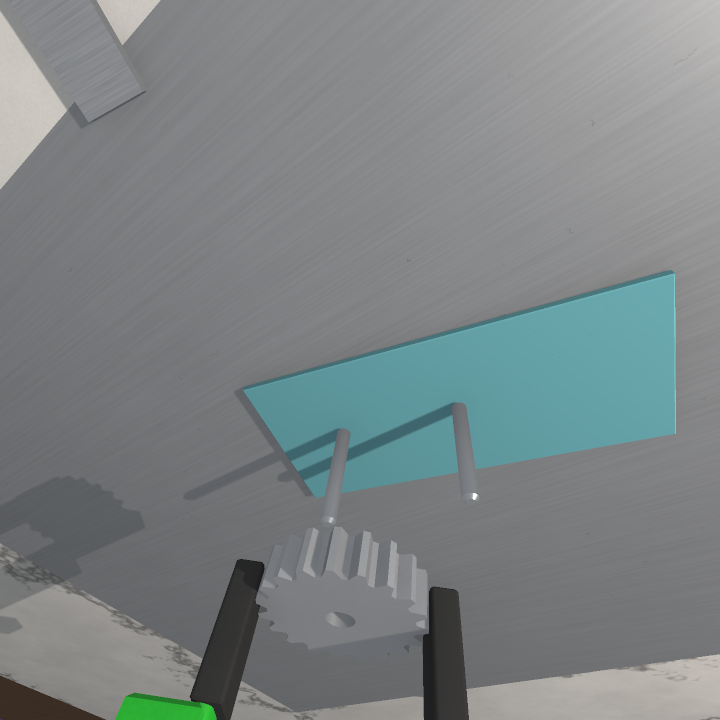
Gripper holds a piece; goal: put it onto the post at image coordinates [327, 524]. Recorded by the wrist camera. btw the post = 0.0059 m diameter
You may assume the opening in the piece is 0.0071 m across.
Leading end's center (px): (347,576)
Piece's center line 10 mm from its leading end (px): (340,618)
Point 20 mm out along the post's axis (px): (317,579)
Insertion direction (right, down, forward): [0.10, -0.57, 0.81]
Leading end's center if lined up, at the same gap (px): (308,627)
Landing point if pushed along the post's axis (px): (360,470)

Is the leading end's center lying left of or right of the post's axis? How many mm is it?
Right, 8 mm

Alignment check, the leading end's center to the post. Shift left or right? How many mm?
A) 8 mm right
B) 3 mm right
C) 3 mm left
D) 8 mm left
D

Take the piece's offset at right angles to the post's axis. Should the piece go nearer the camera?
No

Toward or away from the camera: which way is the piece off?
Toward the camera

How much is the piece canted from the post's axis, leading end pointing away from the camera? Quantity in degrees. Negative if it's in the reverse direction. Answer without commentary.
1

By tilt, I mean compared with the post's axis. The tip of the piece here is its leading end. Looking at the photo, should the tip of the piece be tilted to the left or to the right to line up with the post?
To the left.

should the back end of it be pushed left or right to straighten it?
right
